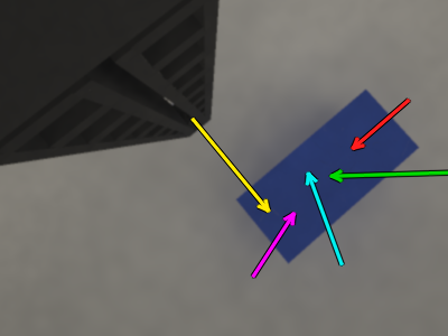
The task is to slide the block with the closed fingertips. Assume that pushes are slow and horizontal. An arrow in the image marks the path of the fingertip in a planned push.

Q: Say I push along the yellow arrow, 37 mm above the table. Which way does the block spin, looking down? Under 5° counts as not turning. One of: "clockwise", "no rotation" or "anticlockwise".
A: anticlockwise
